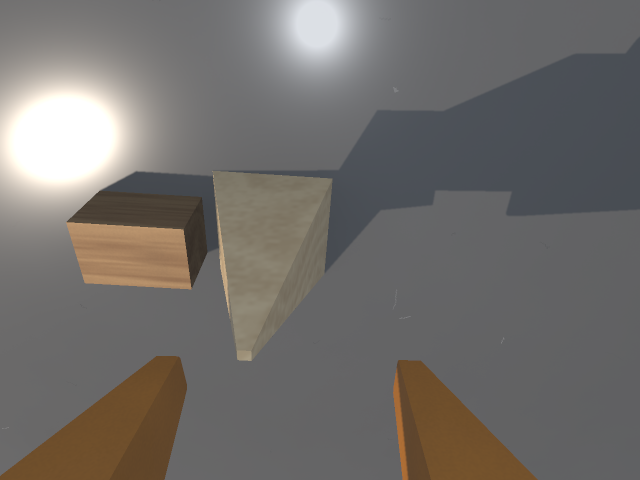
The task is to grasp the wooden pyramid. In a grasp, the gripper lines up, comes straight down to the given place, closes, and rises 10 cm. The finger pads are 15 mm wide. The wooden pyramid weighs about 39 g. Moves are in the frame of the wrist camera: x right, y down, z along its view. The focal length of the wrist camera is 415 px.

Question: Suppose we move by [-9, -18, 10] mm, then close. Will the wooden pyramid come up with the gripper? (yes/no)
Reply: yes
